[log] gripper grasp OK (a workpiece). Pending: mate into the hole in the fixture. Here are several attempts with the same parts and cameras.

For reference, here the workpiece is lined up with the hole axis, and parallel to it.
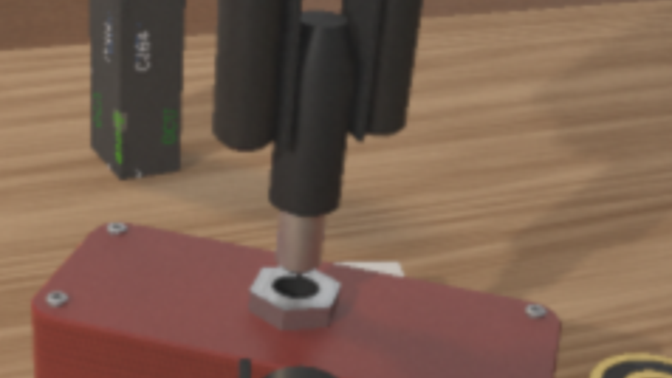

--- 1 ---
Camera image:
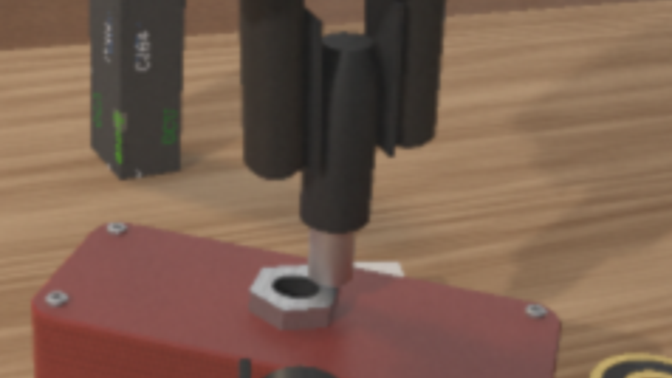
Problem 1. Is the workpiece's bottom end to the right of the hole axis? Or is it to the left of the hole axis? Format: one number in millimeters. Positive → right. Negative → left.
6

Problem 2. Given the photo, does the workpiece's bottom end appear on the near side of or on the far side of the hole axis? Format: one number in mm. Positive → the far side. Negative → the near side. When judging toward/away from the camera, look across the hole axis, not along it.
3
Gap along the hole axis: 1 mm

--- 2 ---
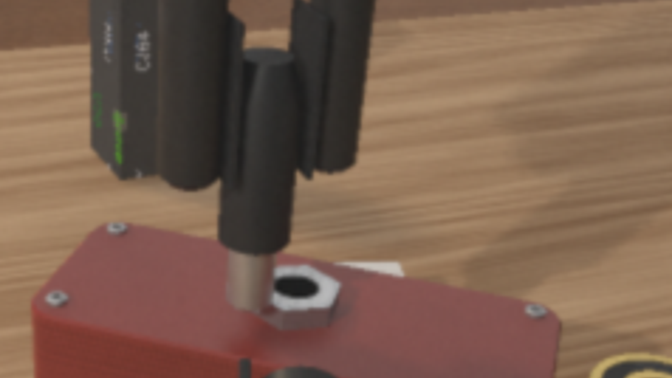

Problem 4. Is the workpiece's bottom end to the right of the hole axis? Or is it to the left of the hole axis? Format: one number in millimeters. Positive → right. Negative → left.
-9

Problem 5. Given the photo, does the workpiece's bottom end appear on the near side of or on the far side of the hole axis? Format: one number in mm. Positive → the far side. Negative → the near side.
-8
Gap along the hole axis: 0 mm

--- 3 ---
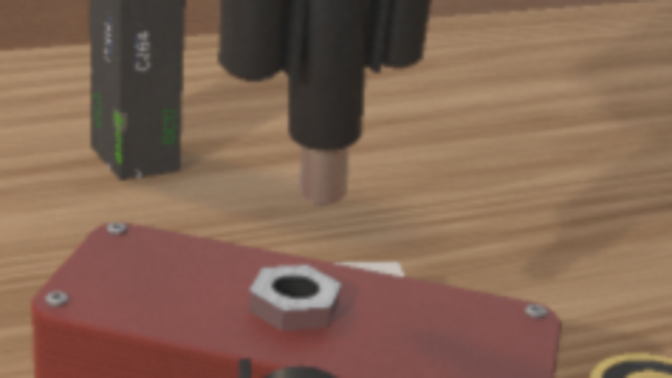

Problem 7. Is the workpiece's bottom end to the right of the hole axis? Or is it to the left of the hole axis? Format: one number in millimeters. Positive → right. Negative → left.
3

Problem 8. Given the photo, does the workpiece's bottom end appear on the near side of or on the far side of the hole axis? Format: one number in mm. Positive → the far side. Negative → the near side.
4
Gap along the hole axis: 18 mm

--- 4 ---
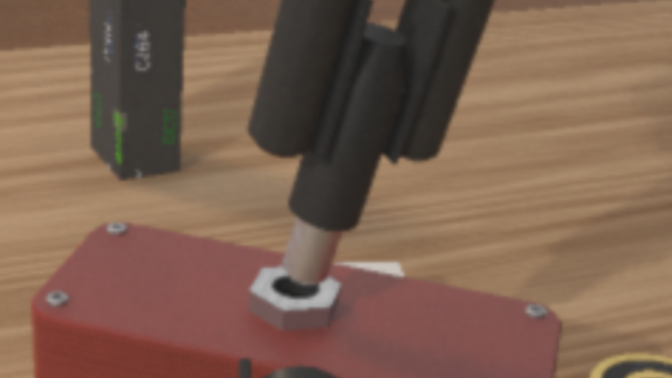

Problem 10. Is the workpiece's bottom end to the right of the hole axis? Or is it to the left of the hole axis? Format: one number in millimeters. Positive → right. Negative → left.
1

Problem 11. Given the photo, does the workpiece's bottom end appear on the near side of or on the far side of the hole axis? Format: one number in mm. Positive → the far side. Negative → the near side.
-6
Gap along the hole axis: 6 mm

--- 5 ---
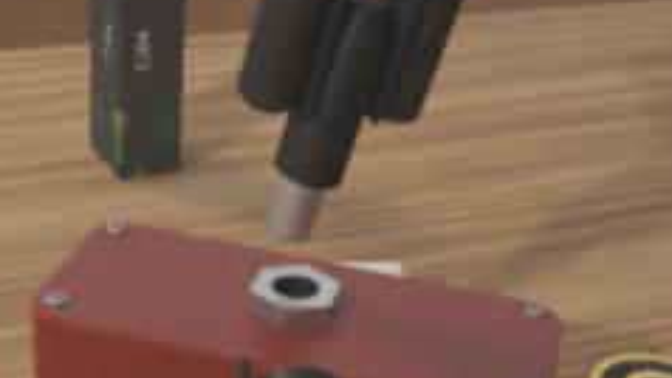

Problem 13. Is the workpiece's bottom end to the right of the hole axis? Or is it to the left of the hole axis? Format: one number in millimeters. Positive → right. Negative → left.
-3

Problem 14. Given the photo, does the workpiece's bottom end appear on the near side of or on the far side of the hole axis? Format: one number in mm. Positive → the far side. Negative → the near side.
5
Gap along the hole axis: 8 mm

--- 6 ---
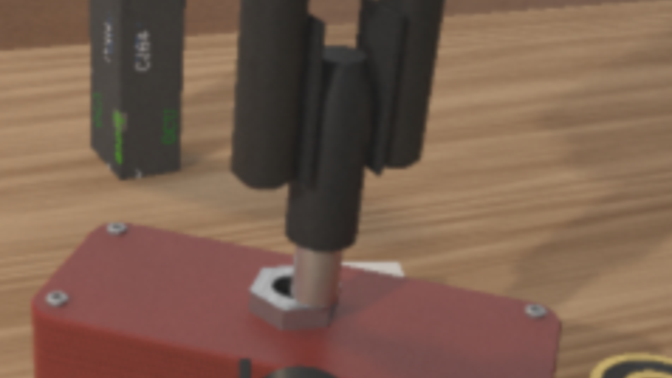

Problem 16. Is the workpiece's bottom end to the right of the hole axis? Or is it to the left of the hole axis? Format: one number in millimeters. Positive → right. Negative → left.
4

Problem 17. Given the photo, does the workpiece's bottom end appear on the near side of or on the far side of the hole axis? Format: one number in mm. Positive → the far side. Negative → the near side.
-5
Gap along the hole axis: 1 mm

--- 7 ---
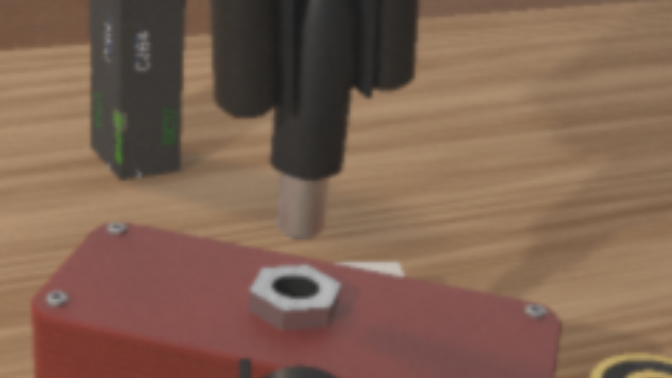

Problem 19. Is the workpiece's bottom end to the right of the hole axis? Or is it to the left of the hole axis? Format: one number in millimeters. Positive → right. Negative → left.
0

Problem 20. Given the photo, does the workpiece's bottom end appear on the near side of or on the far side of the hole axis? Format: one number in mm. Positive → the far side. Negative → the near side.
0
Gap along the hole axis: 12 mm
